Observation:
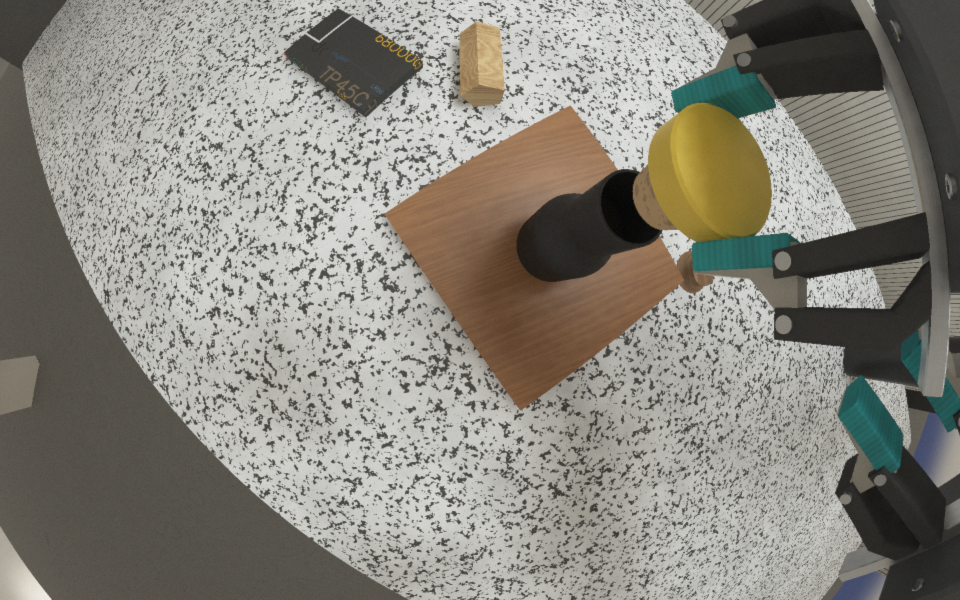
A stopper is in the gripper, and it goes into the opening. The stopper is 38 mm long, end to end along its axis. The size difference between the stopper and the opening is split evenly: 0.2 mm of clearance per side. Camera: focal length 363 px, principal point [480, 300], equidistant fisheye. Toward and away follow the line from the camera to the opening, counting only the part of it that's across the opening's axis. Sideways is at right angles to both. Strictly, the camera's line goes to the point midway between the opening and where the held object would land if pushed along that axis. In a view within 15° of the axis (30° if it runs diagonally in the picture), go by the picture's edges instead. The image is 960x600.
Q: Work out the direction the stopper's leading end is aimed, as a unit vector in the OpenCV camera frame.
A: [-0.10, 0.00, 0.99]
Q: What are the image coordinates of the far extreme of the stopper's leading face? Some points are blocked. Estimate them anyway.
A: [681, 188]
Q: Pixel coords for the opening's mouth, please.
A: [633, 207]
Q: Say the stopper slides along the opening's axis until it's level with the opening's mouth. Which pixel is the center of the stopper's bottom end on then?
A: [639, 207]
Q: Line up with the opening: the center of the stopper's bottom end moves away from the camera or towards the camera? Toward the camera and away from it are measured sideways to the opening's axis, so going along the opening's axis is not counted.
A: towards
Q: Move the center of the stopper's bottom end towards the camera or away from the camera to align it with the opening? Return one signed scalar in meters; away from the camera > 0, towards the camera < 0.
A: -0.0025
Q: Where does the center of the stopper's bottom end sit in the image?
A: [660, 198]
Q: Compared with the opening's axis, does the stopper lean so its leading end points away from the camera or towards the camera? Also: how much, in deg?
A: 0°
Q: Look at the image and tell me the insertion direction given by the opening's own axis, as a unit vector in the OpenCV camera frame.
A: [-0.11, 0.00, 0.99]
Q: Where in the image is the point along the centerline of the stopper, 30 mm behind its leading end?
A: [712, 175]
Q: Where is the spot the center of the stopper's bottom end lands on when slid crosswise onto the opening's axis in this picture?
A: [654, 197]
